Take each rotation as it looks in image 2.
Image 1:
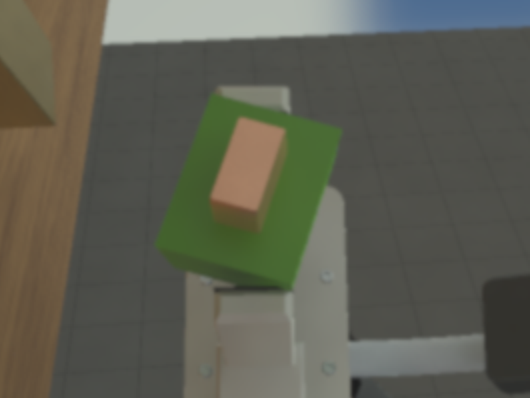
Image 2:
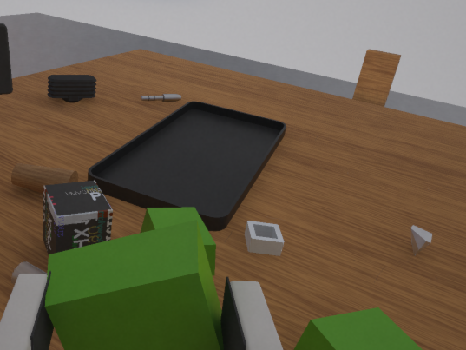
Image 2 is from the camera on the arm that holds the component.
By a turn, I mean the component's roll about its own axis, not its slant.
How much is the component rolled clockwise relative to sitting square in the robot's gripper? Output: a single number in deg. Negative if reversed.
-18
